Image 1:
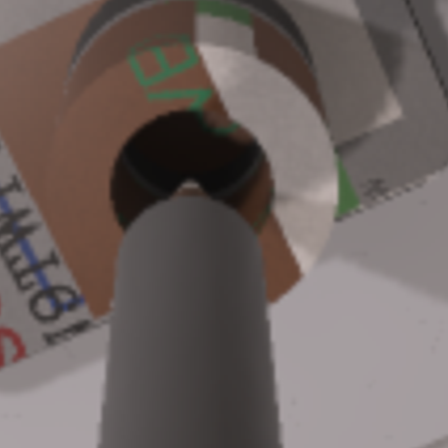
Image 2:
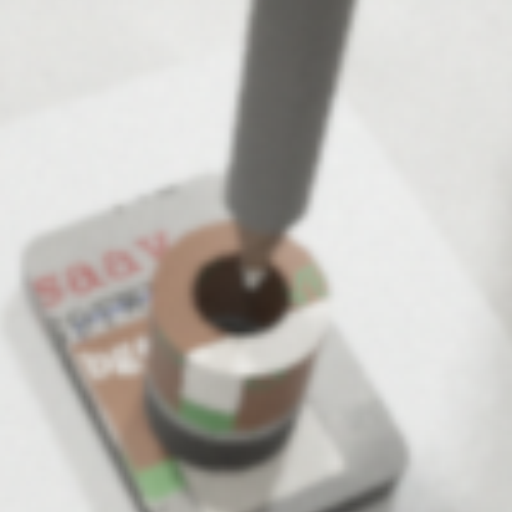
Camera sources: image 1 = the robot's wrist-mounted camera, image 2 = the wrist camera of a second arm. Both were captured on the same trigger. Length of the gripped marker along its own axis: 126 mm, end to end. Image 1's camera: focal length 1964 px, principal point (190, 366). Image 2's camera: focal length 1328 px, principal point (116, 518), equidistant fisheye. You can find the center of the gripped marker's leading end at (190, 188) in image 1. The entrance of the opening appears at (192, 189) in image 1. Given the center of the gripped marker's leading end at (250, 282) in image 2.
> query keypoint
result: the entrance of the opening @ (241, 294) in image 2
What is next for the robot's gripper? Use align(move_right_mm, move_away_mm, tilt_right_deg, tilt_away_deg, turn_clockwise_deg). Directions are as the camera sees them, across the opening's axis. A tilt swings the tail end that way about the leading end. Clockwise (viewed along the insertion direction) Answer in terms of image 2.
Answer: align(-1.2, -0.5, 0, 0, 0)
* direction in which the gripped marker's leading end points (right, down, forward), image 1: [0.00, -0.38, 0.92]
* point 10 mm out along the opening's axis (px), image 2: (247, 262)
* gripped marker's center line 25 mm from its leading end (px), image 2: (267, 197)
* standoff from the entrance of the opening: 3.5 mm
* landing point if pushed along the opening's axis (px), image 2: (248, 293)
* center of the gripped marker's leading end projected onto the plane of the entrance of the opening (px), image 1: (190, 178)
